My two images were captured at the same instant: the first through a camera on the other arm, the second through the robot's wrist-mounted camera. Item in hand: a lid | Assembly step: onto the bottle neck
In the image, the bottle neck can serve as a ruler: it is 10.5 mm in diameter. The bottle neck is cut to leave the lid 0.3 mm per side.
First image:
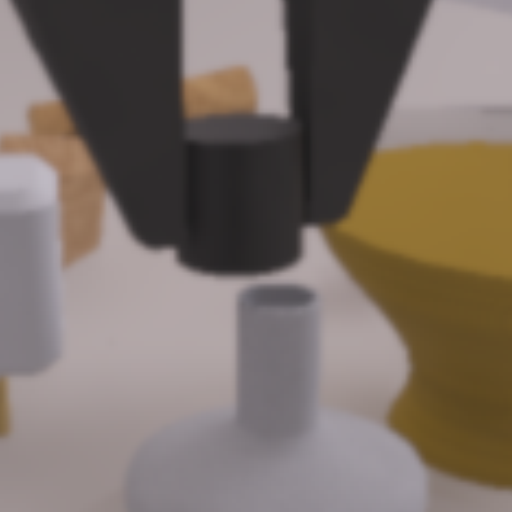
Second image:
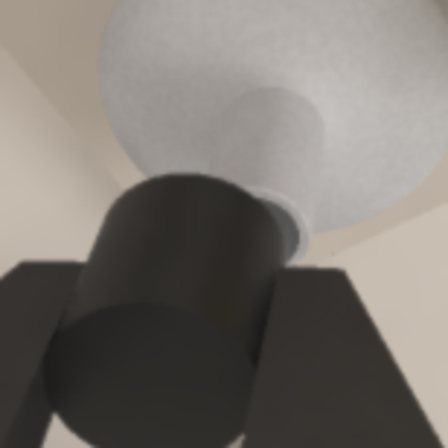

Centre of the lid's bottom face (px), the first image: (239, 257)
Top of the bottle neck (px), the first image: (279, 296)
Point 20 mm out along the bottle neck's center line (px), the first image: (279, 134)
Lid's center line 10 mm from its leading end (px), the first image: (237, 176)
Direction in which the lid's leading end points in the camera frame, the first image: [0.06, 0.90, 0.43]
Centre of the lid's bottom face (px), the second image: (193, 247)
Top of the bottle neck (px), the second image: (251, 235)
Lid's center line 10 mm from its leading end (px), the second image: (168, 330)
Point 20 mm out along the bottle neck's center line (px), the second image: (215, 410)
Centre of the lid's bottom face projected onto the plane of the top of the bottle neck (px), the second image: (202, 212)
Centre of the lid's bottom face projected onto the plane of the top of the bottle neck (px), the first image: (239, 294)
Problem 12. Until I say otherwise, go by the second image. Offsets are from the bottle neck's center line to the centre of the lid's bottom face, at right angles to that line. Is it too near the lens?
Yes
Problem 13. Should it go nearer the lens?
No
